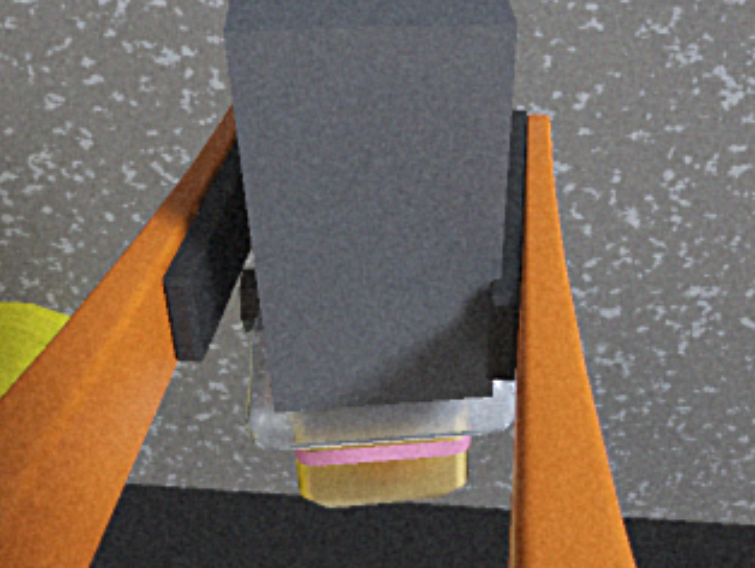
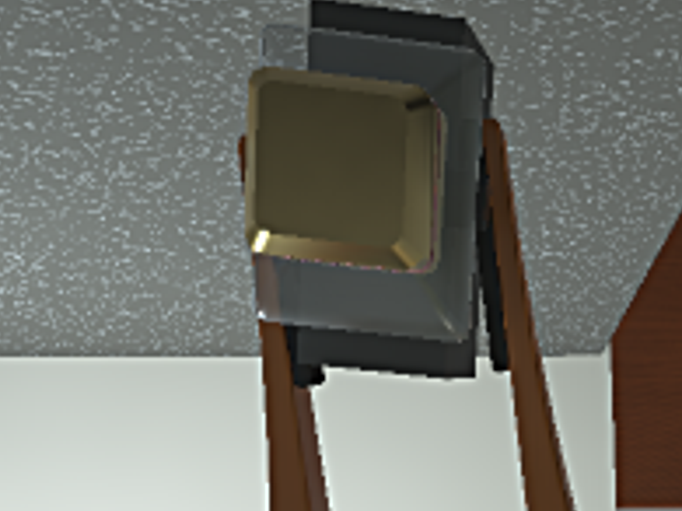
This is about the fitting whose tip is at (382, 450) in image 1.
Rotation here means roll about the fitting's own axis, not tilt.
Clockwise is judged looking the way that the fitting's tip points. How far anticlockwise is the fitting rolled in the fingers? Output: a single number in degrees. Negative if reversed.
10.6
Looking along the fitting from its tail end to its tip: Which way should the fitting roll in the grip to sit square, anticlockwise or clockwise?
clockwise
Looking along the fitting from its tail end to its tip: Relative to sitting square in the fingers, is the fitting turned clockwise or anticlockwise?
anticlockwise
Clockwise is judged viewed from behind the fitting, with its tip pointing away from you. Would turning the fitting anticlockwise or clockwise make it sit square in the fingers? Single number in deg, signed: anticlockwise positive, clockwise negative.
-10.6
